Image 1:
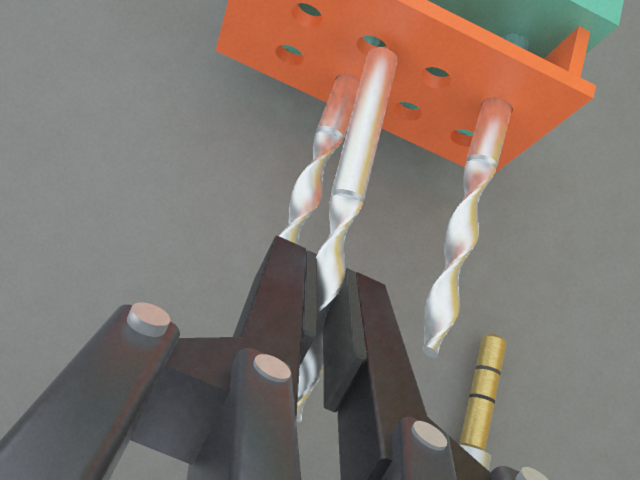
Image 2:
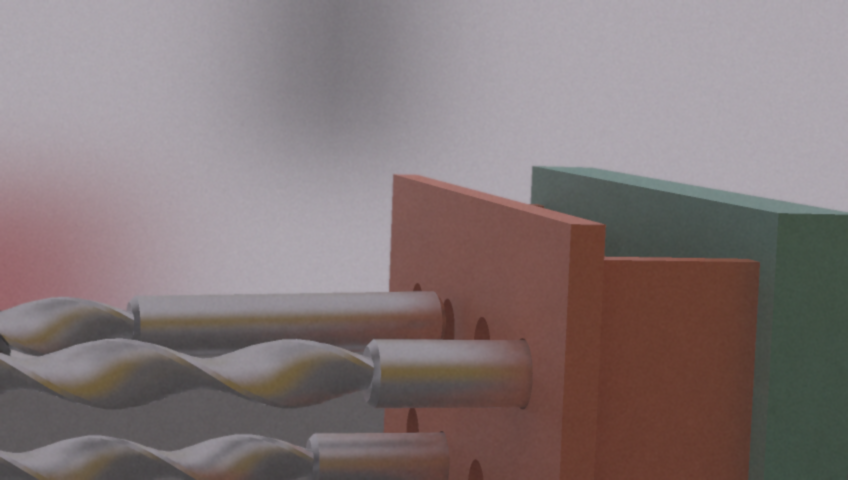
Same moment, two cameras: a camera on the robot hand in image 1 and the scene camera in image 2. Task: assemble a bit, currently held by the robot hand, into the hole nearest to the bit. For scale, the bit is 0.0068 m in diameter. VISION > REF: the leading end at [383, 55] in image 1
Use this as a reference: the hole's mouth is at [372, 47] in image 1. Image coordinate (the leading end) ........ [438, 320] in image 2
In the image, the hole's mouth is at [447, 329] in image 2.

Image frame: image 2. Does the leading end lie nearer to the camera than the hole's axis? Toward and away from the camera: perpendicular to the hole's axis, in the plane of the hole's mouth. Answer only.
Yes
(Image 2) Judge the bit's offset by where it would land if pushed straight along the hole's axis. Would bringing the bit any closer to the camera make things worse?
Yes
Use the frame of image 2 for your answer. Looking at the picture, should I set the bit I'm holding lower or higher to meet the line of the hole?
lower
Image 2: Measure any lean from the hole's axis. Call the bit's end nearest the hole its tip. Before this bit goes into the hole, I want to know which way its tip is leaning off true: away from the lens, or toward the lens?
Away from the lens
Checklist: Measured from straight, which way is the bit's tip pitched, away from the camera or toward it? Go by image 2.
The tip is pitched 5° away from the camera.
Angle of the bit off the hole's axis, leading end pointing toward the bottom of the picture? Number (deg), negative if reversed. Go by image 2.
-1
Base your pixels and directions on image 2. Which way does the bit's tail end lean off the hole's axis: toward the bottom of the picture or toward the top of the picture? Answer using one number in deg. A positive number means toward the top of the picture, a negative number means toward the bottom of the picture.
-1
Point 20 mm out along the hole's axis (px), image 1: [345, 119]
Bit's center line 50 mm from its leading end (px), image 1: [330, 264]
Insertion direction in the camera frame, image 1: [0.32, -0.87, 0.38]
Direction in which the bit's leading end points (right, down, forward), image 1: [0.24, -0.90, 0.36]
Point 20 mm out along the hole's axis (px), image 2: [279, 328]
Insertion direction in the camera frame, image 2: [0.97, 0.02, 0.23]
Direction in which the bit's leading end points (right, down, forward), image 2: [0.95, -0.01, 0.32]
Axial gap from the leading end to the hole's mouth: 1.8 mm
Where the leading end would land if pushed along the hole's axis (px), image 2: [453, 320]
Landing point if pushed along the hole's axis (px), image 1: [385, 49]
